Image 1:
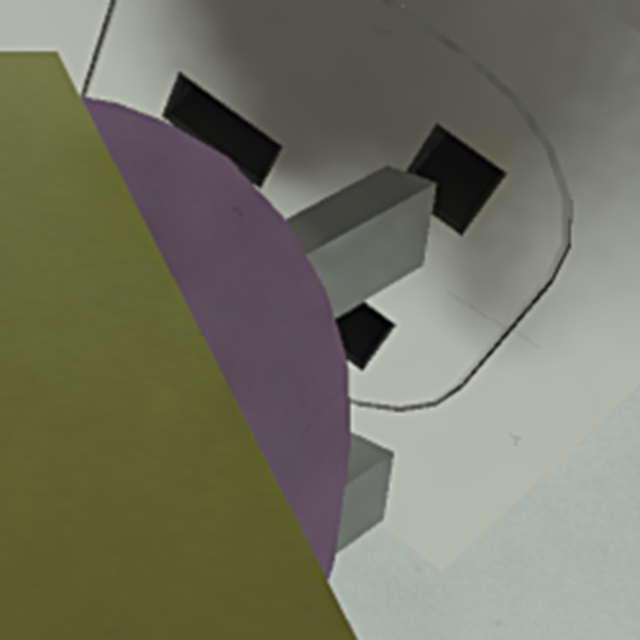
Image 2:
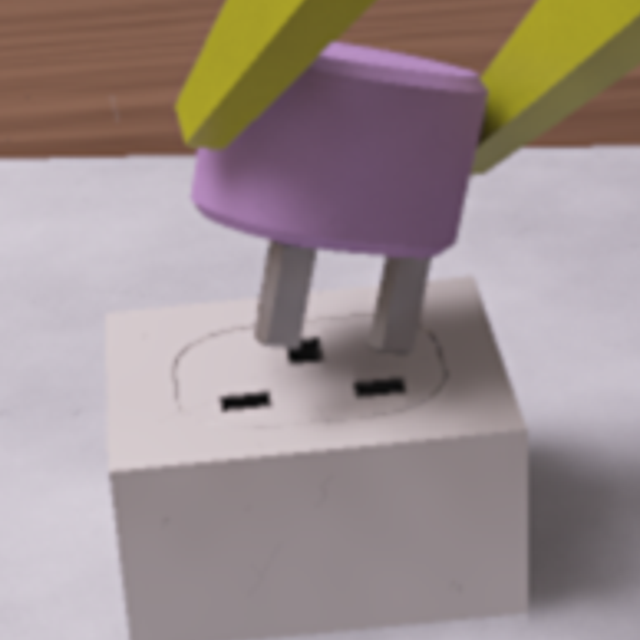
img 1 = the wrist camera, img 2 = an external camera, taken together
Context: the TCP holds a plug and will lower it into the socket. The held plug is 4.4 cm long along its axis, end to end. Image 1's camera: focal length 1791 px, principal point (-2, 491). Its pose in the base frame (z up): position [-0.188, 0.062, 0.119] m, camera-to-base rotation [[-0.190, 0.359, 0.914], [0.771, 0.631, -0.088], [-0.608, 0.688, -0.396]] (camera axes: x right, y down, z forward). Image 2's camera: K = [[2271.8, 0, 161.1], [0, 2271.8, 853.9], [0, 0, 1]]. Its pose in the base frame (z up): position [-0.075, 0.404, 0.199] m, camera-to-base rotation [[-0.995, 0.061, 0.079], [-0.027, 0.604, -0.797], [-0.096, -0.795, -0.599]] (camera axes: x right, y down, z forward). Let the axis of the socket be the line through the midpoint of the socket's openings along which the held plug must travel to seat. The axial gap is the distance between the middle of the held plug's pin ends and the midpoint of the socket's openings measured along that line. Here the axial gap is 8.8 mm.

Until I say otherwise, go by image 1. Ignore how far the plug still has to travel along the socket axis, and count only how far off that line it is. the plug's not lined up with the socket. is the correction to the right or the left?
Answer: to the left
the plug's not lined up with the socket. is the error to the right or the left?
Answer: to the right
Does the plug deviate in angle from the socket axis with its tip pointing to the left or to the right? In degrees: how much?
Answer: 14° right
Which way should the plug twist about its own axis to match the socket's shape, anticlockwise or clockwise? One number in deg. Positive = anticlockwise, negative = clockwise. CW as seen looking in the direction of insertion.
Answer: -27
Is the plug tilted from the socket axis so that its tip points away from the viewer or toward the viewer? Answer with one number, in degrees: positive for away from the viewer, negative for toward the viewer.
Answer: +14
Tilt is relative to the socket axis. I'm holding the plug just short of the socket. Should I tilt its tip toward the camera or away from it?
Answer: Toward the camera.
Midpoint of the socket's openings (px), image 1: (297, 187)
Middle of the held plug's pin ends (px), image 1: (285, 304)
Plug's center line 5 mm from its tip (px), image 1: (244, 327)
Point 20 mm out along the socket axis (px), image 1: (149, 355)
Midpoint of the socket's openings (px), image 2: (307, 369)
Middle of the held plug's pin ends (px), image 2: (302, 333)
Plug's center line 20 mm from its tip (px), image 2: (325, 209)
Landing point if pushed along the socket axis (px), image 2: (305, 383)
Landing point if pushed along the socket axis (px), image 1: (346, 231)
